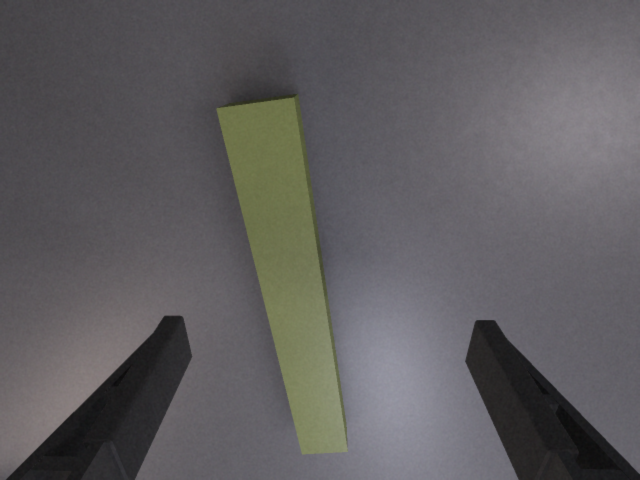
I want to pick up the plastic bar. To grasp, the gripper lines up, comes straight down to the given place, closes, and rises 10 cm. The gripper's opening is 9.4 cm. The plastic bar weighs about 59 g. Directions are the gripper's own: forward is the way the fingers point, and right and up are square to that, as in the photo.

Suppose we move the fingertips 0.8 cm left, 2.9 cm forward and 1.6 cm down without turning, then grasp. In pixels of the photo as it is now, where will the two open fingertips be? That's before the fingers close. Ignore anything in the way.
(199, 319) and (418, 322)

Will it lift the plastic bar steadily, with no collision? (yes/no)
yes

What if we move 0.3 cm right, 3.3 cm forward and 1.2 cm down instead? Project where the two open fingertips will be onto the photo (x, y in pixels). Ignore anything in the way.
(227, 304) and (444, 307)

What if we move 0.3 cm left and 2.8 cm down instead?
(192, 394) and (445, 399)
